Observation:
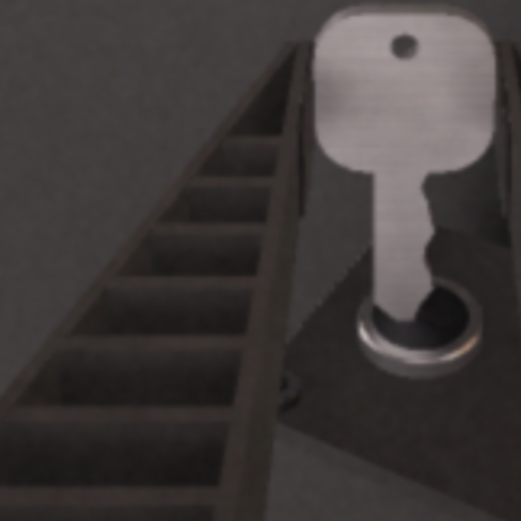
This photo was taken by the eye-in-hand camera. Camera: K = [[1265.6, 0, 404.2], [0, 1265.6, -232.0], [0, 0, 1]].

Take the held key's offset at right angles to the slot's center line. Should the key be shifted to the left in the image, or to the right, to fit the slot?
It should be shifted to the right.
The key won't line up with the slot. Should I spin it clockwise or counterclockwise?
Spin it 28° clockwise.
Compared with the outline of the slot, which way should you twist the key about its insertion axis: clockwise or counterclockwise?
Twist it clockwise.
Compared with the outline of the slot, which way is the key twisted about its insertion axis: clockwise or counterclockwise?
It's twisted counterclockwise.
